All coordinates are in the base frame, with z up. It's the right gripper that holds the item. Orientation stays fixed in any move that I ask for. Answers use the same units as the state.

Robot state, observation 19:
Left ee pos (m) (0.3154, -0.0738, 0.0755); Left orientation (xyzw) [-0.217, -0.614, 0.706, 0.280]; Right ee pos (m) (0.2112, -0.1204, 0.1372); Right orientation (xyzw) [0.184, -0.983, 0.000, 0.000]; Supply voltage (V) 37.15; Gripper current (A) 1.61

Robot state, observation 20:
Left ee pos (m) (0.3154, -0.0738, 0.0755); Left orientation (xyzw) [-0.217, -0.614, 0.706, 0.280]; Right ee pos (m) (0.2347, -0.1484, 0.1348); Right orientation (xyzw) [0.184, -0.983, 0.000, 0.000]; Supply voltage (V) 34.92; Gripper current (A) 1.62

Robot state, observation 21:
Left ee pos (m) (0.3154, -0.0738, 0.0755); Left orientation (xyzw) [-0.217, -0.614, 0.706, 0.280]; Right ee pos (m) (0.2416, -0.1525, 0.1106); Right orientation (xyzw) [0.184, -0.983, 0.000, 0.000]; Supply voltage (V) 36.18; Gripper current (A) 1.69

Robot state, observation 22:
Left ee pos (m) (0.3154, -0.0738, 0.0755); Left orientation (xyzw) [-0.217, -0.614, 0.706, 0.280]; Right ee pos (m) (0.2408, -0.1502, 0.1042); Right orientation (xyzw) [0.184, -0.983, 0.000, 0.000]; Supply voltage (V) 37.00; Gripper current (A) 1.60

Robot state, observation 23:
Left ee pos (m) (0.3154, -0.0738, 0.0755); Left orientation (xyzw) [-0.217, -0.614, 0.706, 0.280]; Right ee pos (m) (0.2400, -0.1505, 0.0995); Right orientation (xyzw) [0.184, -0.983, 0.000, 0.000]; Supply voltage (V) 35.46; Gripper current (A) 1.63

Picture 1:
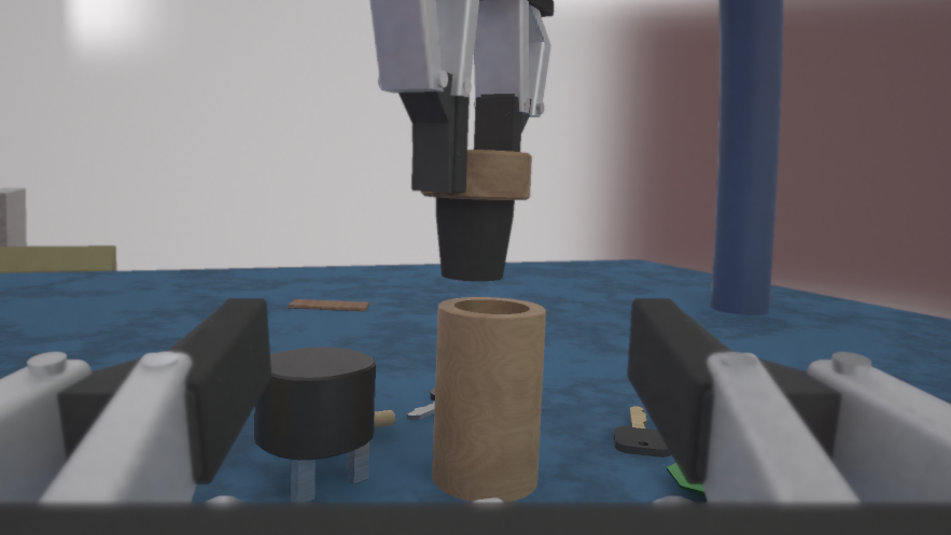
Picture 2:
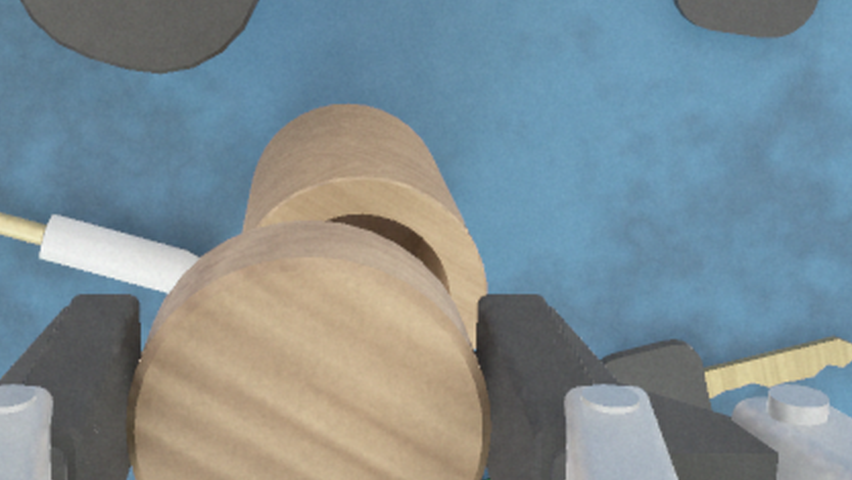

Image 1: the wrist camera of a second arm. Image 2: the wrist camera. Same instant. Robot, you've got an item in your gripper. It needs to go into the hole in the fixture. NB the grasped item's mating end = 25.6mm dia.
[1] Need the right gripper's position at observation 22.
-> (0.2408, -0.1502, 0.1042)
